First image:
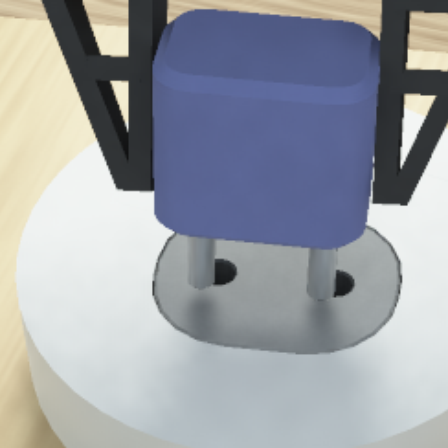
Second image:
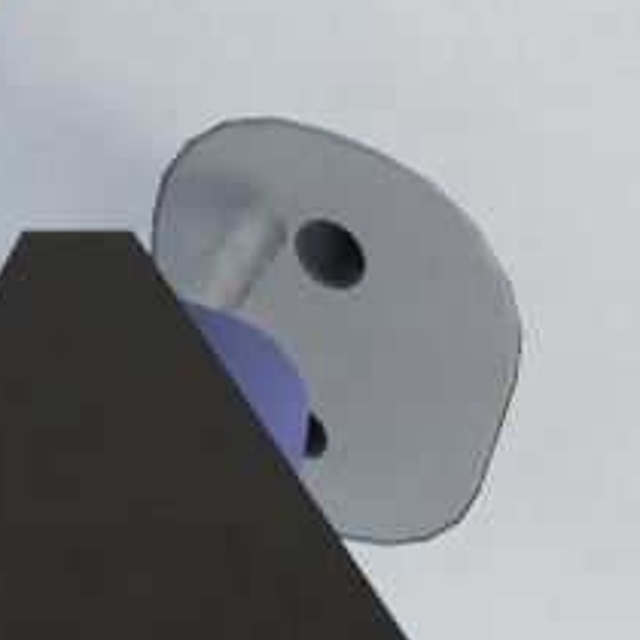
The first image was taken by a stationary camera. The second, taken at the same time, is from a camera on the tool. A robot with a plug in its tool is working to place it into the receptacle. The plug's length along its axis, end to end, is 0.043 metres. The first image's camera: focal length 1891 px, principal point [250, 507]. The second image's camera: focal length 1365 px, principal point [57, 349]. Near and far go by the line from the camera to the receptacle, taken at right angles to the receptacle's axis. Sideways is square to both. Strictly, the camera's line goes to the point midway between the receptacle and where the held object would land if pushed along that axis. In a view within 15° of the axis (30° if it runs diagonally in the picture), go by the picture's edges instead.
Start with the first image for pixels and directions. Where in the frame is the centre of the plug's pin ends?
[260, 288]

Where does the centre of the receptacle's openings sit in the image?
[277, 277]

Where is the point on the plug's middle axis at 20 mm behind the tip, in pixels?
[264, 182]

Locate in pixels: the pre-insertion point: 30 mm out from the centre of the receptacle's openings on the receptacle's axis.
[273, 132]

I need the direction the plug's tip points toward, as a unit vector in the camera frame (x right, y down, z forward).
[-0.02, 0.71, 0.70]

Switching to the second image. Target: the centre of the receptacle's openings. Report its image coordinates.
[312, 347]

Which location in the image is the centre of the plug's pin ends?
[254, 318]

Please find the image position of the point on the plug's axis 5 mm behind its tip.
[227, 356]

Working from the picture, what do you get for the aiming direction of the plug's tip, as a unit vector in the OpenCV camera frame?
[0.50, -0.60, 0.62]

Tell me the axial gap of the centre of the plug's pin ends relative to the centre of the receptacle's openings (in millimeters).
1.8

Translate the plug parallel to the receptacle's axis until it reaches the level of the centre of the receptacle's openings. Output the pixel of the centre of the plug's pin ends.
[266, 306]

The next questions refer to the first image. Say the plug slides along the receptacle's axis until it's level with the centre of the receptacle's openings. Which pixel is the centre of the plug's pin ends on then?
[260, 296]

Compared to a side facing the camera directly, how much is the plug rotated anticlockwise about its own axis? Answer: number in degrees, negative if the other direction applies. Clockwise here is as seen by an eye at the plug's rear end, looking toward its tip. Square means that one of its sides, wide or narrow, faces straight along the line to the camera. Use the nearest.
-6

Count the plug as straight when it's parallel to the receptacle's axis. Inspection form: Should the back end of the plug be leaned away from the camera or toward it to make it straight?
The back end should be leaned 7° toward the camera.

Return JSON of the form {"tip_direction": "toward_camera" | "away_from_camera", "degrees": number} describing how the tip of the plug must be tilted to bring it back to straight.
{"tip_direction": "away_from_camera", "degrees": 7}

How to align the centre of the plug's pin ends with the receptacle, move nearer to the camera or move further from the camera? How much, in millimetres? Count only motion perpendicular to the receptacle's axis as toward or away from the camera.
4.1 mm further

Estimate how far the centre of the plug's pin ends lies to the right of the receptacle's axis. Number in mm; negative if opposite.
-2.7

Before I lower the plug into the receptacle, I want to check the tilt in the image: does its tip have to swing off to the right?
Yes

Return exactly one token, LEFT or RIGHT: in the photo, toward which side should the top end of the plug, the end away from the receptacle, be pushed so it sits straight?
LEFT

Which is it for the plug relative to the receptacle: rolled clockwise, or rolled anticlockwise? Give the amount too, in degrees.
2° anticlockwise

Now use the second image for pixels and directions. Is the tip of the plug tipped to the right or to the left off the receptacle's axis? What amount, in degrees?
8° left
